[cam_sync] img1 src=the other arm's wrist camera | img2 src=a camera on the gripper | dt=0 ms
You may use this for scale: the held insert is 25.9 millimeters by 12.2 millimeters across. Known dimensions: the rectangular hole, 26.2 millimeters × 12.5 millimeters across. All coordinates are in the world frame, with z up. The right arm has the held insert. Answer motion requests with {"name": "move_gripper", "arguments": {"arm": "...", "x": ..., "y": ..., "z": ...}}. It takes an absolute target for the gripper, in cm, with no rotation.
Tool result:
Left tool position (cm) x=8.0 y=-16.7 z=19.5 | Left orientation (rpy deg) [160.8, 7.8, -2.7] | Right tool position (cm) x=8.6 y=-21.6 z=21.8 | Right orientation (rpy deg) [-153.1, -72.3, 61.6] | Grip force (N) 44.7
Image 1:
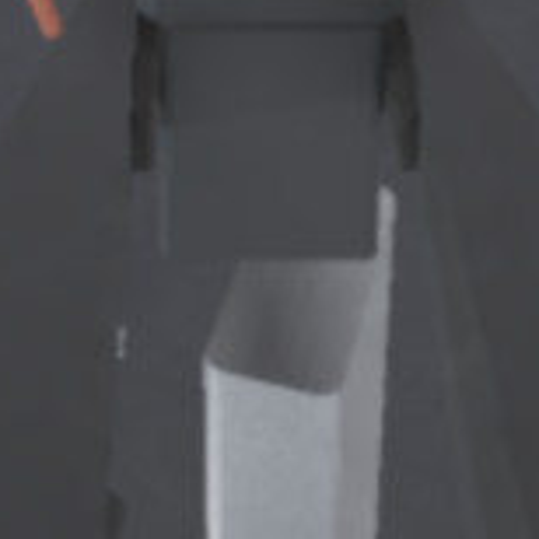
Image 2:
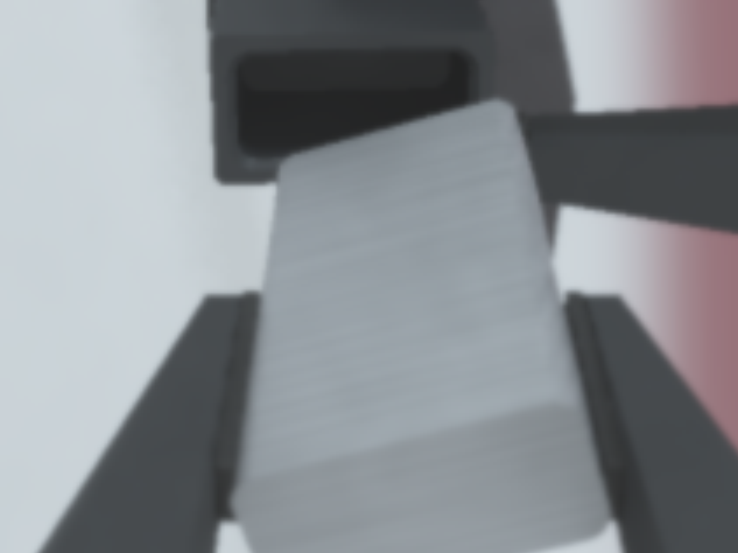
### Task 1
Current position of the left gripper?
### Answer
x=8.0 y=-16.7 z=19.5
